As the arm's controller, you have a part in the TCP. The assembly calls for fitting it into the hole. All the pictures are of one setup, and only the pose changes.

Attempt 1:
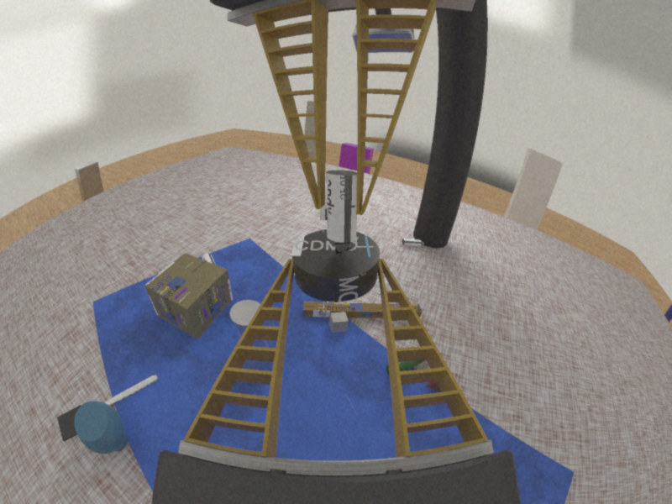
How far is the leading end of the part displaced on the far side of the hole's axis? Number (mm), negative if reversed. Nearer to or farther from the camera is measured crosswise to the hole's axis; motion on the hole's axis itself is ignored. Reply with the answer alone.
-2.7
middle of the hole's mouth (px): (341, 248)

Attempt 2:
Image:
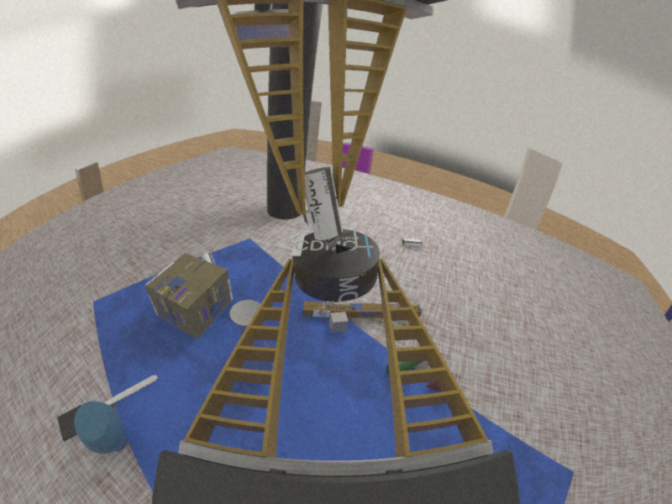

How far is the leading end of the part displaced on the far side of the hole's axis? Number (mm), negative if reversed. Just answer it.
-0.9
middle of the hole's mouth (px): (341, 248)

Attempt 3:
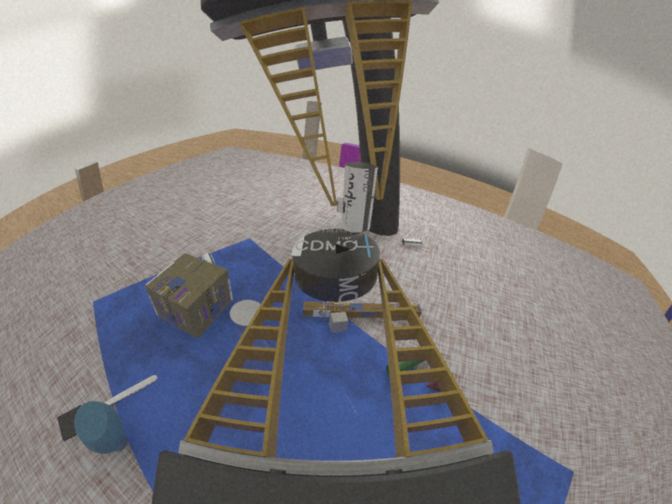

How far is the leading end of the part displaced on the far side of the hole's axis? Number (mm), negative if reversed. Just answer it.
4.7
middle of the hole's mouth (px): (341, 248)

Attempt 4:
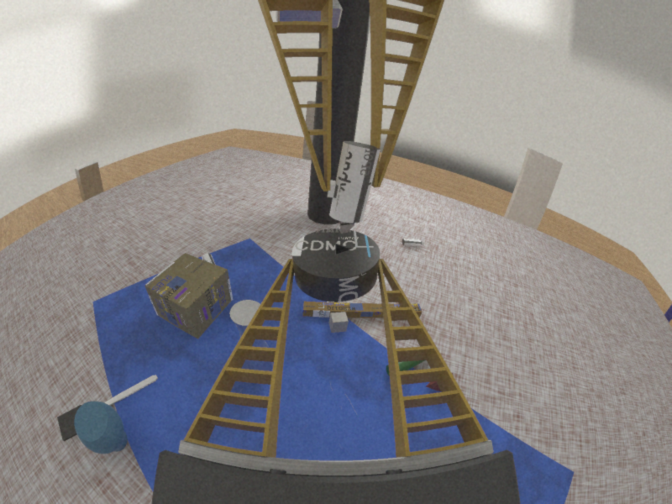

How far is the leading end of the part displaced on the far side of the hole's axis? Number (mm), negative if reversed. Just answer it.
-10.5
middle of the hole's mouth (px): (341, 248)

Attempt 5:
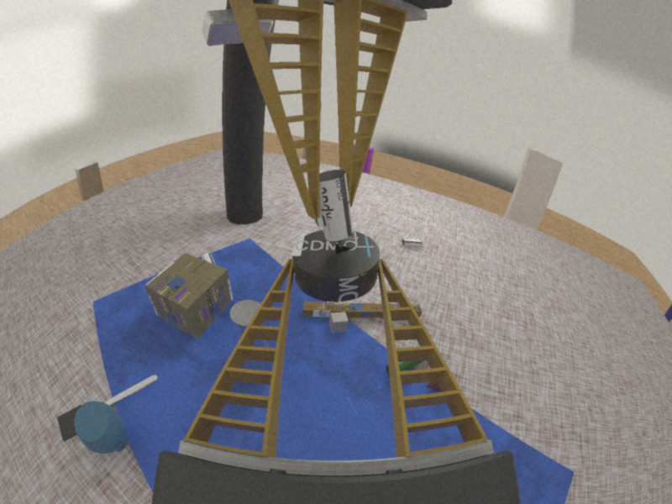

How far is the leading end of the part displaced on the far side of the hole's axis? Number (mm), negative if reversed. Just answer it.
2.4
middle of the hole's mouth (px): (341, 248)

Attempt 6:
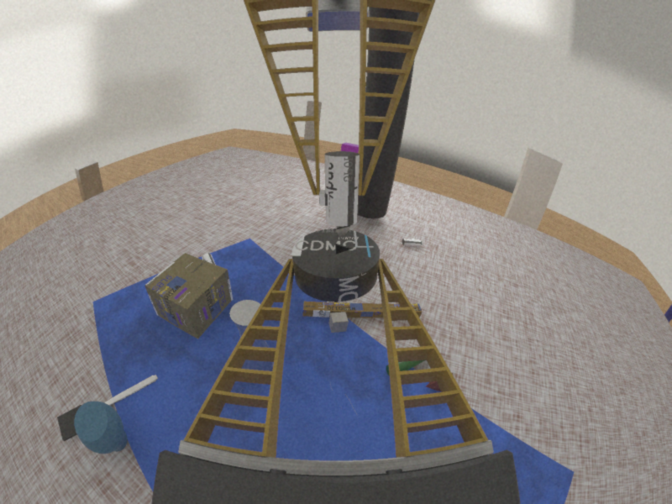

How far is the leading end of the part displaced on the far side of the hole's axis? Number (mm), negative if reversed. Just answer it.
-2.2
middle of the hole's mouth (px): (341, 248)
